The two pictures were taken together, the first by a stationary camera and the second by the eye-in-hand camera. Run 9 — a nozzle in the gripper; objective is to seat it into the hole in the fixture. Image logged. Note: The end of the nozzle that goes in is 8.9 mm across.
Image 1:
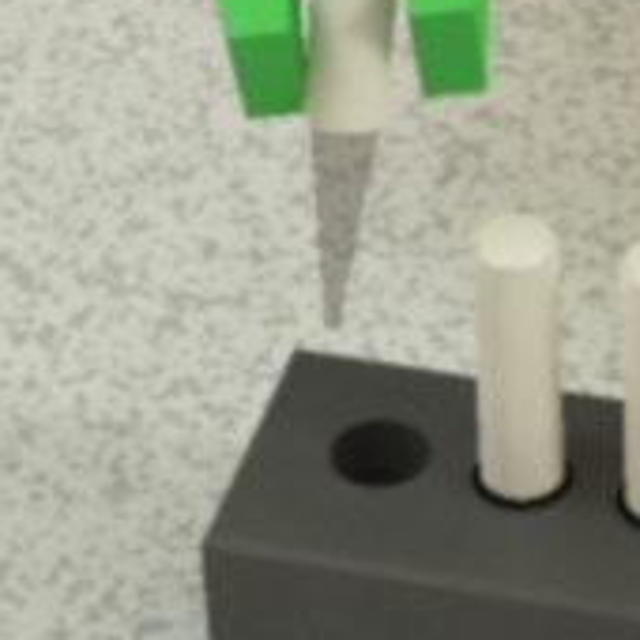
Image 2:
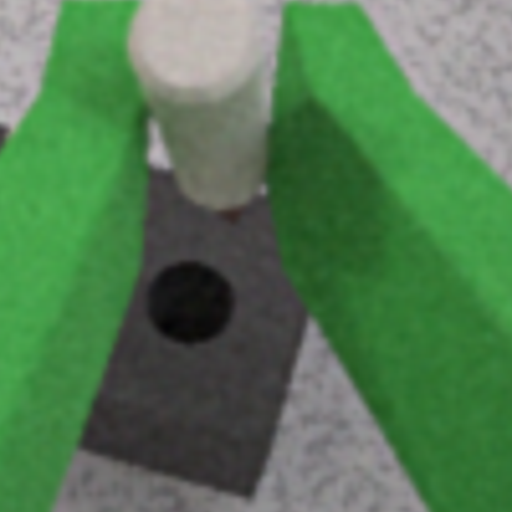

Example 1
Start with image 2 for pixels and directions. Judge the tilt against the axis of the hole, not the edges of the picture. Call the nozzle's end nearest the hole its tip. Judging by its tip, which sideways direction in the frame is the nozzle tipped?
Right

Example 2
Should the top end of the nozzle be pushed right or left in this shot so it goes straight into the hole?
Right.

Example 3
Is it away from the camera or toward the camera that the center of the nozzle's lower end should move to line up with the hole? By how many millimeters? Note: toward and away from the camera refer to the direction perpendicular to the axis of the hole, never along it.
Toward, 3 mm

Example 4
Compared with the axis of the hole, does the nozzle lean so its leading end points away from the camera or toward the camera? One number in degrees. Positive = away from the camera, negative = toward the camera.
14

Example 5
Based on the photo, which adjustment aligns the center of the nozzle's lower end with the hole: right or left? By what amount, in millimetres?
Left, 5 mm

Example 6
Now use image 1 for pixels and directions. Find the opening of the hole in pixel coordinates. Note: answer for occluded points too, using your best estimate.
(379, 453)

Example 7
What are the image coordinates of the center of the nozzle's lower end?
(331, 327)

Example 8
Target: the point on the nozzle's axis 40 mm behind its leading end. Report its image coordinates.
(350, 43)

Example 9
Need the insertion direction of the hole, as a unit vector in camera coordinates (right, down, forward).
[0.05, 0.79, 0.61]

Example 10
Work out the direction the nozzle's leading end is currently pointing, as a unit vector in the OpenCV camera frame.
[-0.06, 0.91, 0.41]

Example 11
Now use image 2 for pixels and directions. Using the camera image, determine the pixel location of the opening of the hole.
(190, 302)

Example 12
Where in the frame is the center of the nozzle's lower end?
(233, 218)

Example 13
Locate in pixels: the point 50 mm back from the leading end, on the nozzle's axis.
(210, 108)

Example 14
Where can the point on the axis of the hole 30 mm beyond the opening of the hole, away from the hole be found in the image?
(197, 218)

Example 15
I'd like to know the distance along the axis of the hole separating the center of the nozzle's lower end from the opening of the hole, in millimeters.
24 mm

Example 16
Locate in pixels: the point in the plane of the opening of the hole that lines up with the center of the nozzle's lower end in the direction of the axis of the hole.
(223, 286)

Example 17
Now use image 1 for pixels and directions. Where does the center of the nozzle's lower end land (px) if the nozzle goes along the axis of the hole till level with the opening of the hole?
(340, 468)

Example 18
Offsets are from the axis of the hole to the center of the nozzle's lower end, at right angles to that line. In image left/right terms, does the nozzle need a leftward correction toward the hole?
No

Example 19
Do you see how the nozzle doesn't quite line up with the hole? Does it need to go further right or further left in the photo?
It needs to go further right.
